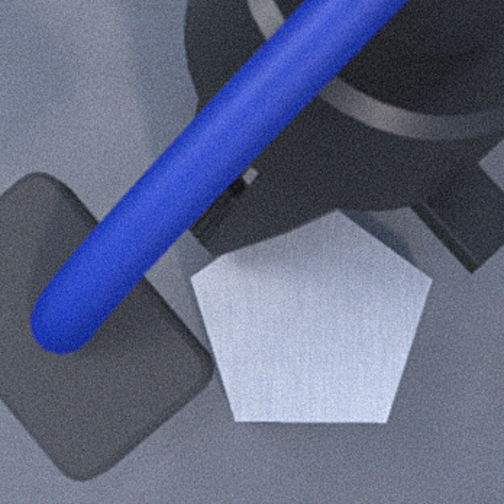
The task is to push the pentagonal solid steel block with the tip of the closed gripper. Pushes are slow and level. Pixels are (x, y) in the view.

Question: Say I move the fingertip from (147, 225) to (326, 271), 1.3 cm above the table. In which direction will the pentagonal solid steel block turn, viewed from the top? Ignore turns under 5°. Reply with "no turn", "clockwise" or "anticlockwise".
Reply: clockwise
